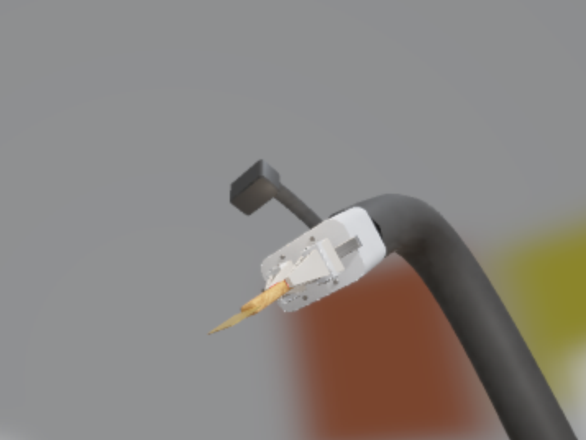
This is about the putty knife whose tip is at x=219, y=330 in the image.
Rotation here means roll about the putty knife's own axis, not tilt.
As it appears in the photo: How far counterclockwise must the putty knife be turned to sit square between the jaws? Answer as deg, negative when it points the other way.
6
